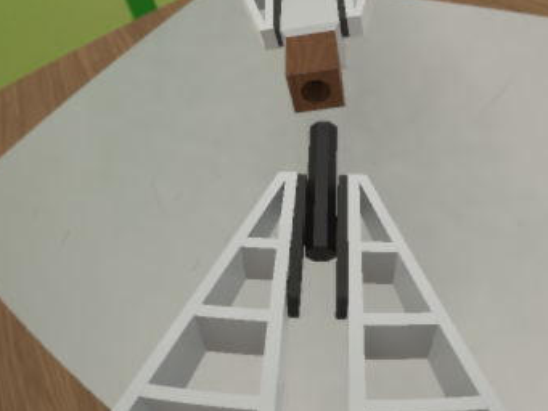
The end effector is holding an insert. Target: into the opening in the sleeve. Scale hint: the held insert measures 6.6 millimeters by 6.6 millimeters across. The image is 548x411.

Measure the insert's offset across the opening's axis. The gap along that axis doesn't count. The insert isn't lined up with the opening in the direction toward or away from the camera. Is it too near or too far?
Too far
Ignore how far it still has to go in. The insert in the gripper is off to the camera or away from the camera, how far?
Away from the camera, 2.9 mm.
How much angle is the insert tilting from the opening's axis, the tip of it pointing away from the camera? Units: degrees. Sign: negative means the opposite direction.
-5
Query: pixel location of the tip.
(323, 129)
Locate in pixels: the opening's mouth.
(315, 91)
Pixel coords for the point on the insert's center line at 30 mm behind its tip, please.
(320, 234)
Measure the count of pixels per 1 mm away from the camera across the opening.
3.0
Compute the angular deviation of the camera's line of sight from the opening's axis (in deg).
40°
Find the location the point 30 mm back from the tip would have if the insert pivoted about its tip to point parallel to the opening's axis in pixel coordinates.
(329, 227)
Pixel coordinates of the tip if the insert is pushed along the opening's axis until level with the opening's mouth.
(322, 99)
